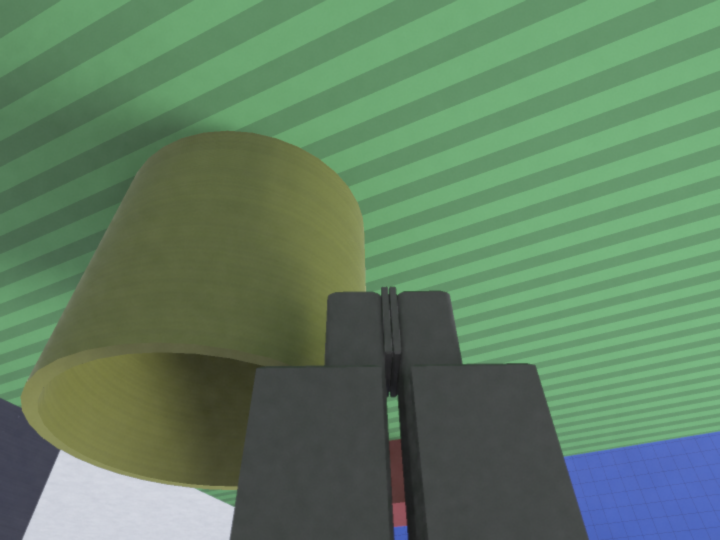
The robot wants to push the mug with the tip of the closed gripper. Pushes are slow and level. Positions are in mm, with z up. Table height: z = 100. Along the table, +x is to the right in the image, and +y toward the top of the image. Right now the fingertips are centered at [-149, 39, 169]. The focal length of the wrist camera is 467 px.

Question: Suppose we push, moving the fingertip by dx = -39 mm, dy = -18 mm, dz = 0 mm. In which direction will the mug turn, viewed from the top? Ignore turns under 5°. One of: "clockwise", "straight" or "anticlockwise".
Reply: anticlockwise
